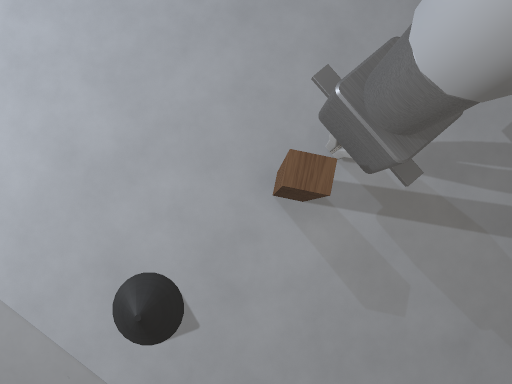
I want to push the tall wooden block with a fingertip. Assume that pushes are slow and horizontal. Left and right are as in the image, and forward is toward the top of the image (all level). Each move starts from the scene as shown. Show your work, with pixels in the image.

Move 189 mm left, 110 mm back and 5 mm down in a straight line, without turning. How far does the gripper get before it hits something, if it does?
Path of the gripper's tip: (336, 148) to (167, 246)
Height above the table: 4 mm to -1 mm
After 18 mm, the body of the gripper hits the tall wooden block at (336, 159).
Answer: About 18 mm

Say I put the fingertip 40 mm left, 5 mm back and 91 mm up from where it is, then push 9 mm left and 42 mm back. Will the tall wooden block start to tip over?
Center of mass: (297, 181)
Path: (316, 131) to (306, 182)
The push is 96 mm up, and the edge of the base is 14 mm past the center of mass.
Tipping takes table friction over about 0.1, and most tables have more.
Answer: Yes.

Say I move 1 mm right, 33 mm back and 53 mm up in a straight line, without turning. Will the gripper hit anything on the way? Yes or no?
Path of the gripper's tip: (336, 148) to (352, 171)
Height above the table: 4 mm to 58 mm
Nothing is in the way.
Answer: No
